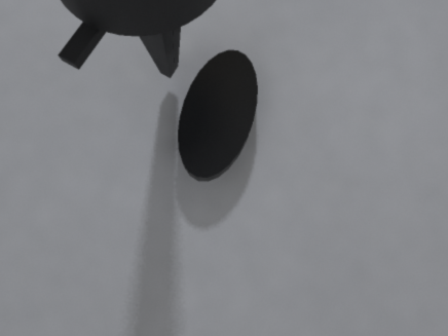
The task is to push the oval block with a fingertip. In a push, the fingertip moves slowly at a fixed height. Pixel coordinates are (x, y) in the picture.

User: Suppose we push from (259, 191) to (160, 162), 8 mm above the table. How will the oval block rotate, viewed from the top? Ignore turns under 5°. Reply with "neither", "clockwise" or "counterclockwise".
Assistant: clockwise
